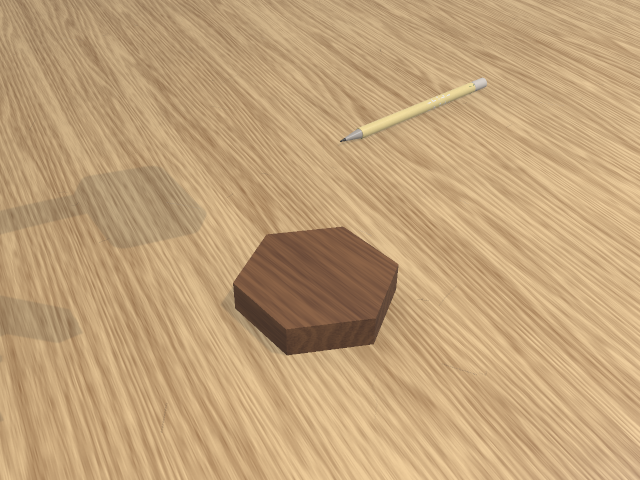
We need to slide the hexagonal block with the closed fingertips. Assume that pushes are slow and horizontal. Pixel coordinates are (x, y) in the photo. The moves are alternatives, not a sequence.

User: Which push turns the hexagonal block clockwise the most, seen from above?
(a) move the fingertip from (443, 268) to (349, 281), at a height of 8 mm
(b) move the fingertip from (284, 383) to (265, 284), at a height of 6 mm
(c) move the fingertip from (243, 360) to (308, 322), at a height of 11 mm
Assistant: (b)

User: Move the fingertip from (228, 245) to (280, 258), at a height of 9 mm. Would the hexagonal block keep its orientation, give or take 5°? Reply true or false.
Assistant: false

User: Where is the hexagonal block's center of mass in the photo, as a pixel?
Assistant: (317, 286)
